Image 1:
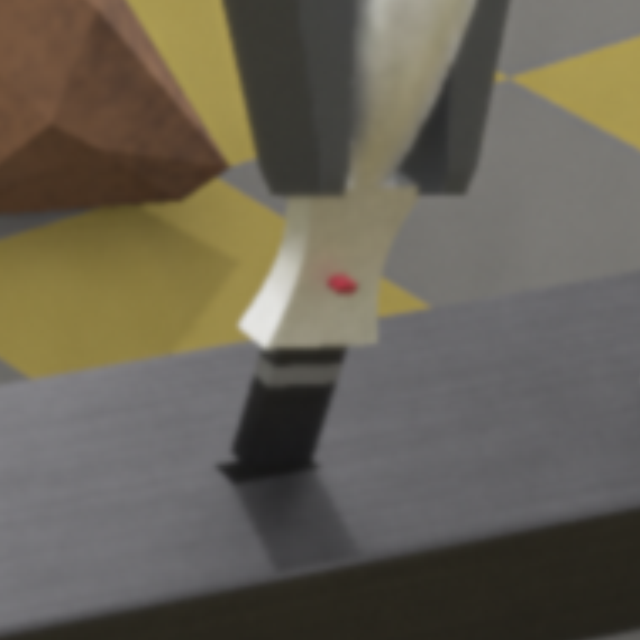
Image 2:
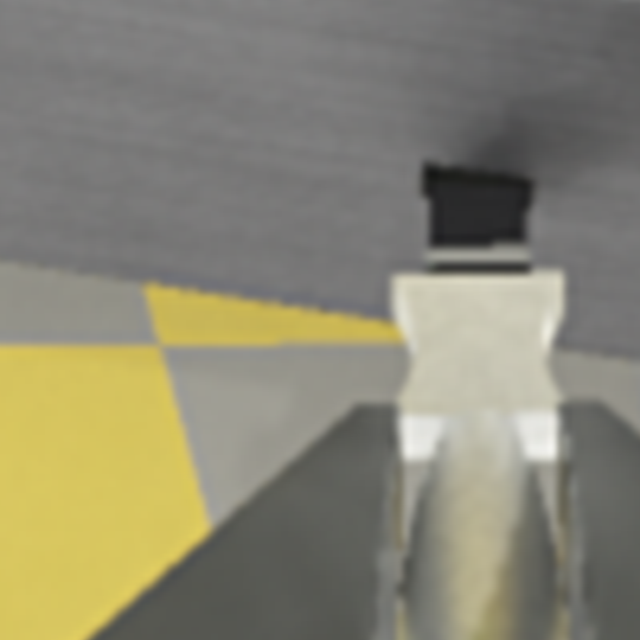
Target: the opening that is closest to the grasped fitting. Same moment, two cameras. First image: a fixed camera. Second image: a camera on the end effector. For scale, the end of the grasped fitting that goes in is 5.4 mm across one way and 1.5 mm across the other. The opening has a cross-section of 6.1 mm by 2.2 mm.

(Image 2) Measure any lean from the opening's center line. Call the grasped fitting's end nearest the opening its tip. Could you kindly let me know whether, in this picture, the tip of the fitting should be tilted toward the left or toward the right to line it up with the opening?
The tip should be tilted toward the right.
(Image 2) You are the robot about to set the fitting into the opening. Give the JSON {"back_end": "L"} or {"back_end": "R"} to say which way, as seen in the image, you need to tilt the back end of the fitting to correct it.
{"back_end": "L"}
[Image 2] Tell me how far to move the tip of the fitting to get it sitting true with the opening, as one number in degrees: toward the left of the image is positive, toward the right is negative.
-10°
